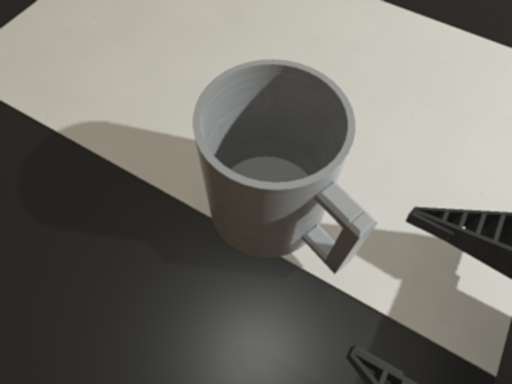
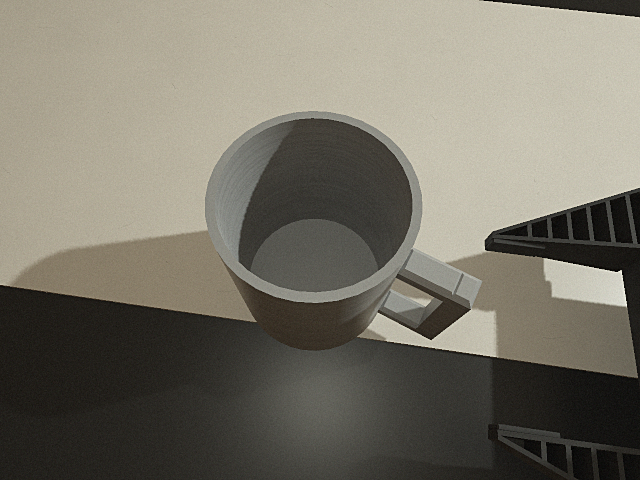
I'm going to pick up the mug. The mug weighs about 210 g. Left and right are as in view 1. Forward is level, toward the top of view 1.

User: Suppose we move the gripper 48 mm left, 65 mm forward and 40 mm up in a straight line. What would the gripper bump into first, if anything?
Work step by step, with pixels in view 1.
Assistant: Path of the gripper's tip: (382, 276) to (291, 127)
Height above the table: 38 mm to 78 mm
After 80 mm, a finger hits the mug at (264, 209).
Answer: The mug
